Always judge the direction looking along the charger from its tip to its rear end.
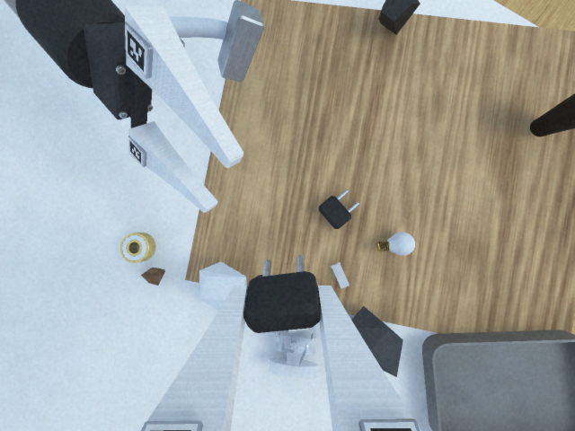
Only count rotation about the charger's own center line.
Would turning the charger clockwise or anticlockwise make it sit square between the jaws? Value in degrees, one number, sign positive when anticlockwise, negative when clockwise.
12
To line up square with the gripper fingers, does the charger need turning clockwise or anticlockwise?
anticlockwise
